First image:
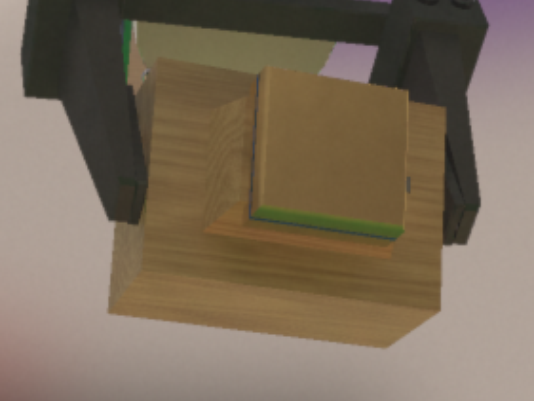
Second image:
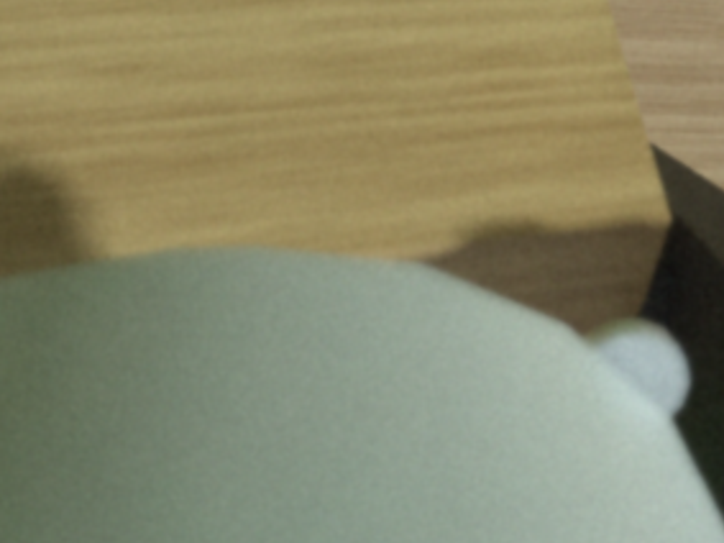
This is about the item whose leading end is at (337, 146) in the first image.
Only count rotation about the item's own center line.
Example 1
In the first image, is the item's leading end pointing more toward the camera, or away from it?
Toward
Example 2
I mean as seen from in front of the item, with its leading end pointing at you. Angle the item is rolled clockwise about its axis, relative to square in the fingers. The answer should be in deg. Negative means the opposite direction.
+4.0
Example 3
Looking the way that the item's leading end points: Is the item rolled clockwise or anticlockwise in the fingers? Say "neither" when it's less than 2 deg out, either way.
Anticlockwise
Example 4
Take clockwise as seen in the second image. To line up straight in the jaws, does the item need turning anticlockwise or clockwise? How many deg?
Clockwise, 4.0 deg
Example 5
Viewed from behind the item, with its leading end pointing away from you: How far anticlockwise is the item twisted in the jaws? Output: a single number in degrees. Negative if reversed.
+4.0
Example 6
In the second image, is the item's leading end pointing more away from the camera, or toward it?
Away
